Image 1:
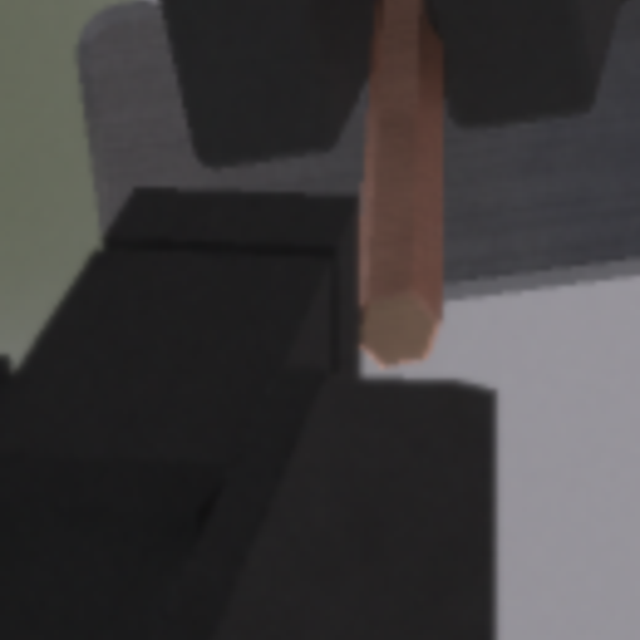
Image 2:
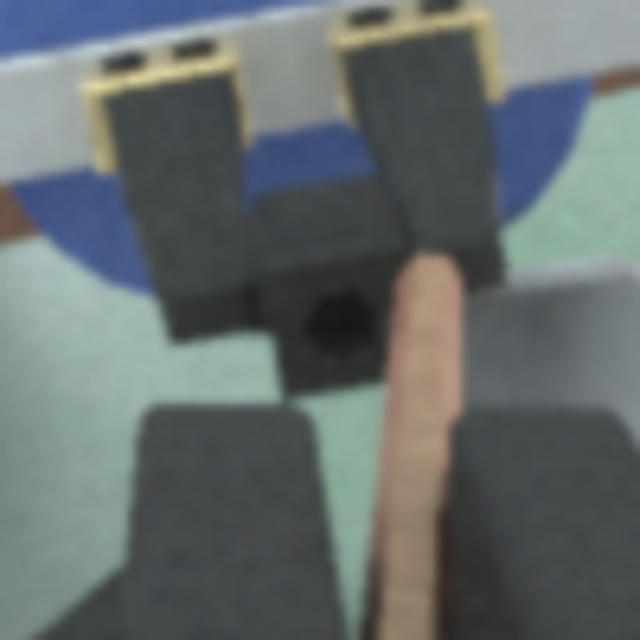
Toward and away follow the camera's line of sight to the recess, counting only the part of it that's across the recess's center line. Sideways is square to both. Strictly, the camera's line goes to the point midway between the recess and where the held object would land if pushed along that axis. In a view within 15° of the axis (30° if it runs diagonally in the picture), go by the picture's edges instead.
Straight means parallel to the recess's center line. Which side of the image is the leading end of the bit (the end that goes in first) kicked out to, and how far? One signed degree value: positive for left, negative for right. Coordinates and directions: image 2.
-7.6°

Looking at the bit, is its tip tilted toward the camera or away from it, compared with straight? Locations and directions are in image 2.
toward

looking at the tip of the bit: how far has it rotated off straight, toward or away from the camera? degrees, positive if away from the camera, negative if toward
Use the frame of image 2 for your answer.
-2.0°

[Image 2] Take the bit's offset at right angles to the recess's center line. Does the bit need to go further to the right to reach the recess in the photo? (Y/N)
N

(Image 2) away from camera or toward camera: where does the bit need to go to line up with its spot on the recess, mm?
away from camera, 1.8 mm

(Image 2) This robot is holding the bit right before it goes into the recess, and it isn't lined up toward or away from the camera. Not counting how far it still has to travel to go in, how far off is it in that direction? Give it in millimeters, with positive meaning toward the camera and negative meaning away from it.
+1.8 mm

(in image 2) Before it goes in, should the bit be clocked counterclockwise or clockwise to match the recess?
counterclockwise

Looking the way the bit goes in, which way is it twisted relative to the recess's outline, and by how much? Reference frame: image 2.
Clockwise, 11.3°

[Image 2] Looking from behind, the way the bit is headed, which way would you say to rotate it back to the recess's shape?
Counterclockwise.
